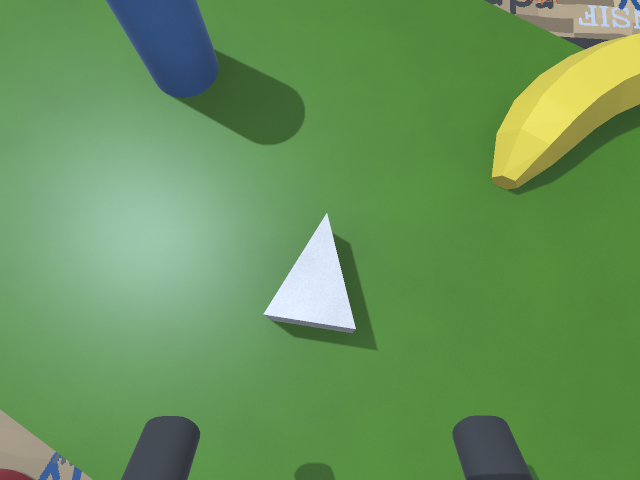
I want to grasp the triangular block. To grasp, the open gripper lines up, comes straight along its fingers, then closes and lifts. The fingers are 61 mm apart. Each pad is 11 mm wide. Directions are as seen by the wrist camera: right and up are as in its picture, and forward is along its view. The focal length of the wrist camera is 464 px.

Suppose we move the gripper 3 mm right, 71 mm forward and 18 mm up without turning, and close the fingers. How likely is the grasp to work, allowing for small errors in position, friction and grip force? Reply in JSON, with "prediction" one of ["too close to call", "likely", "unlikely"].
{"prediction": "likely"}

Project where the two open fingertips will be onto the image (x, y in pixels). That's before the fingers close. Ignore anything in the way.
[254, 310] and [407, 310]

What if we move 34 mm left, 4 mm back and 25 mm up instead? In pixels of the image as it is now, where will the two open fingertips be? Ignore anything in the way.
[52, 328] and [311, 327]

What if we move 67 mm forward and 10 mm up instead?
[246, 333] and [402, 333]

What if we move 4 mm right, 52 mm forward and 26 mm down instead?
[250, 441] and [421, 441]

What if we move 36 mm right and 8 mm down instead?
[348, 460] and [599, 459]

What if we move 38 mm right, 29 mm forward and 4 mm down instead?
[347, 402] and [547, 402]

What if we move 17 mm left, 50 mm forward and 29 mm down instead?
[188, 453] and [361, 453]

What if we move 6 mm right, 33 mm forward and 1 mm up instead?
[247, 382] and [440, 382]
